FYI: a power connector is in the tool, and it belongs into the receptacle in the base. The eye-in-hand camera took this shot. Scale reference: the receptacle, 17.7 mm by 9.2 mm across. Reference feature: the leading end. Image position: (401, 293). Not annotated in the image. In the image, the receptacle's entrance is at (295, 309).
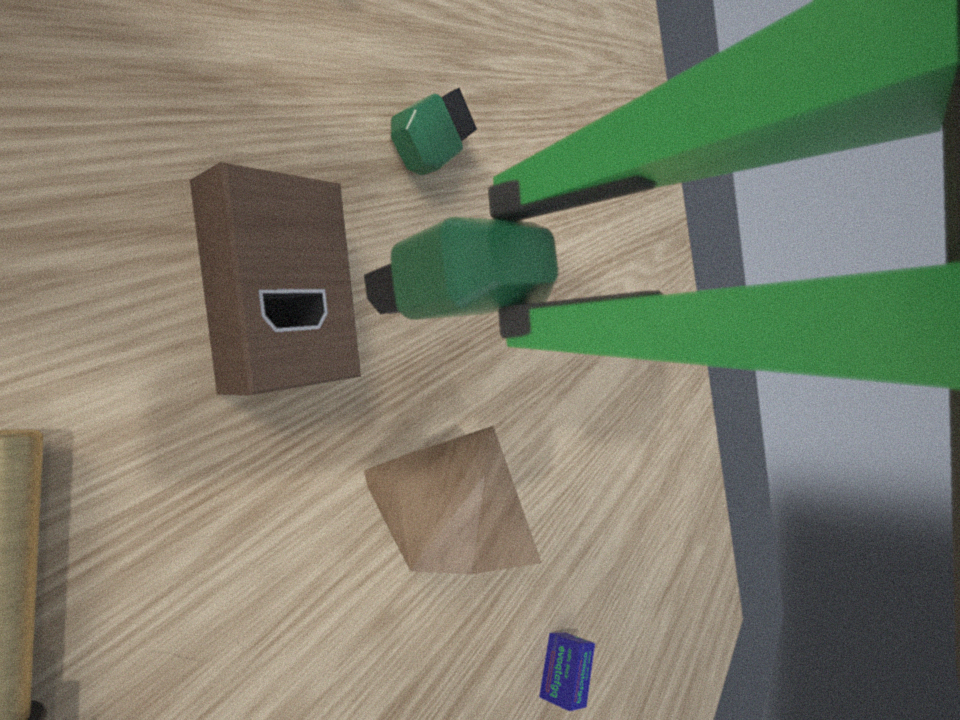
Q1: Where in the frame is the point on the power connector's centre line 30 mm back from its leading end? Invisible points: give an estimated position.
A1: (488, 266)
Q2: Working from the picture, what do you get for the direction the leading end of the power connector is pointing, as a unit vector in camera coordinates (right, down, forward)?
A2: [-0.62, 0.05, 0.79]
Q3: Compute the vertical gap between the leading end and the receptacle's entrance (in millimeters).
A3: 41 mm
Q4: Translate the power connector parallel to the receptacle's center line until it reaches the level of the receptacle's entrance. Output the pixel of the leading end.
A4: (296, 309)
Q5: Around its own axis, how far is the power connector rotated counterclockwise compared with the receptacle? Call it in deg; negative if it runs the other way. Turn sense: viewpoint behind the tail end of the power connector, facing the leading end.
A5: -0.2
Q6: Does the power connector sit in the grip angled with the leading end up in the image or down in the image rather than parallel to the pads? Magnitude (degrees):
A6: Down, 3.1°
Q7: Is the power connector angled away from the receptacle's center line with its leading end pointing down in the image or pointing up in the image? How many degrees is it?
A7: Down, 4.4°
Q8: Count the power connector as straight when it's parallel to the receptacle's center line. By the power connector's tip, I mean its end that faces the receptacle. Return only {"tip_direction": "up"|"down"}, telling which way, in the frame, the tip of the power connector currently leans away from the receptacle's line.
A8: {"tip_direction": "down"}
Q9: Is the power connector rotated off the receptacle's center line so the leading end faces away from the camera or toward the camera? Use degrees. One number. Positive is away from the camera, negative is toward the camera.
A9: +12.0
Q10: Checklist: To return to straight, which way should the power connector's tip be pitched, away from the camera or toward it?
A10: The tip should be pitched 12.0° toward the camera.
